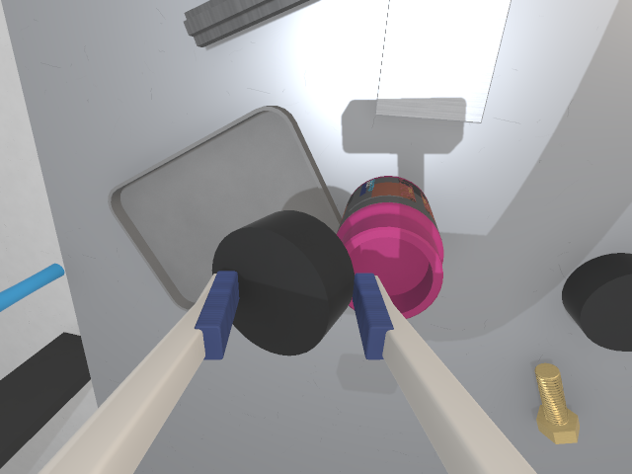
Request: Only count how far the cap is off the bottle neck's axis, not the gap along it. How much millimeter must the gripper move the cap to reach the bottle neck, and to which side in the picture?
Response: 42.0 mm to the right

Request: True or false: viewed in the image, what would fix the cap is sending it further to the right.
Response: True

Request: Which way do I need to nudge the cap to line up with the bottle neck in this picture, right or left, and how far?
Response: Right, 42.0 mm

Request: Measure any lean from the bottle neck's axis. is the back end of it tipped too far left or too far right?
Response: left

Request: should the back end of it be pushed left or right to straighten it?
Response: right
